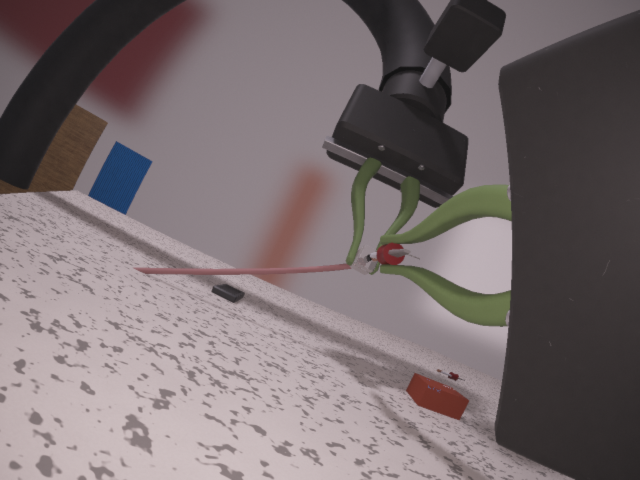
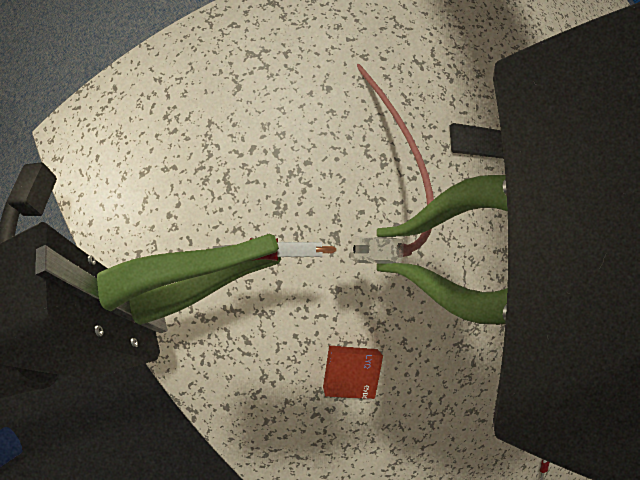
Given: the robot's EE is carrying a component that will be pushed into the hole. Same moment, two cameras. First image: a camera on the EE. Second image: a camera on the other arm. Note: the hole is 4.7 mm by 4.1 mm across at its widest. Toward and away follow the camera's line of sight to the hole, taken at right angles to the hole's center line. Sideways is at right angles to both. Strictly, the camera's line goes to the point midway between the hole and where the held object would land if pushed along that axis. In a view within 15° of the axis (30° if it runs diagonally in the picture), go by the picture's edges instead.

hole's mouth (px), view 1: (369, 257)
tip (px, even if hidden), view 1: (373, 257)
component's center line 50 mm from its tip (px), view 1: (400, 252)
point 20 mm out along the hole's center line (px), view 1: (378, 252)
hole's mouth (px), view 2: (354, 249)
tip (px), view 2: (336, 249)
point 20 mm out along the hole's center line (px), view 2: (313, 248)
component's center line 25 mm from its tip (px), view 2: (284, 249)
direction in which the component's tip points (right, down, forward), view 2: [1.00, 0.00, 0.09]
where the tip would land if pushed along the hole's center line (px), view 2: (353, 250)
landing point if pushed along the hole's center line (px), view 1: (369, 259)
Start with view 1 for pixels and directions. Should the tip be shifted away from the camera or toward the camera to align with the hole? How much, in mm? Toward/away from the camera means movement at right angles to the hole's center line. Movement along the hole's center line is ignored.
away, 0.7 mm
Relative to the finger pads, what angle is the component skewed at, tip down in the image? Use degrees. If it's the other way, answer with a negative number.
3
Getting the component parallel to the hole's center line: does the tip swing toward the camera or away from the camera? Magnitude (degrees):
toward, 4°
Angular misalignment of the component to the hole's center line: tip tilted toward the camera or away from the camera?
away
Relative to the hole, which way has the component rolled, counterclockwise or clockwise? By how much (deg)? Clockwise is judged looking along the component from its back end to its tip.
Hard to tell from this view: somewhere between 13° clockwise and 23° counterclockwise. A closer look or another angle would help.
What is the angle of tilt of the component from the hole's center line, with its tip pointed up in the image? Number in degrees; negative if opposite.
5
